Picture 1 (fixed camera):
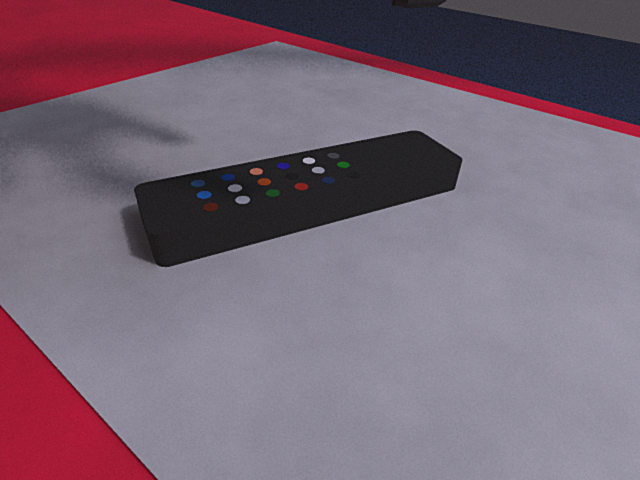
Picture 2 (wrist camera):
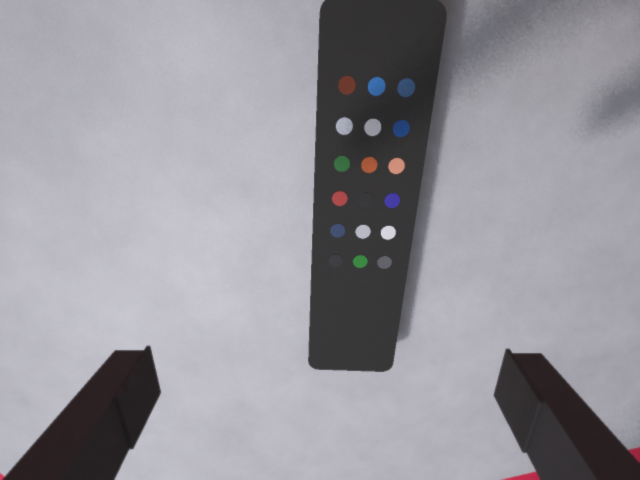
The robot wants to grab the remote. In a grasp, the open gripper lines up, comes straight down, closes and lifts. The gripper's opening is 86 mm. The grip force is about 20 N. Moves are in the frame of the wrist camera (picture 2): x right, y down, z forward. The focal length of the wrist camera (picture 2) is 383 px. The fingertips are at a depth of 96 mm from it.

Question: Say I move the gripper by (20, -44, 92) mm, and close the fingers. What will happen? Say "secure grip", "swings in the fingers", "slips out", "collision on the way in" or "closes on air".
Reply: secure grip

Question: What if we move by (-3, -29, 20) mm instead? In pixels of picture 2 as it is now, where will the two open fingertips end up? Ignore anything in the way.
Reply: (173, 252) and (456, 254)

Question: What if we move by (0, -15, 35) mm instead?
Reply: (199, 291) and (450, 293)

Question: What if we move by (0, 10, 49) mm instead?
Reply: (211, 351) and (438, 353)

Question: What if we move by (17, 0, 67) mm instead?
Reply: (262, 315) and (464, 317)
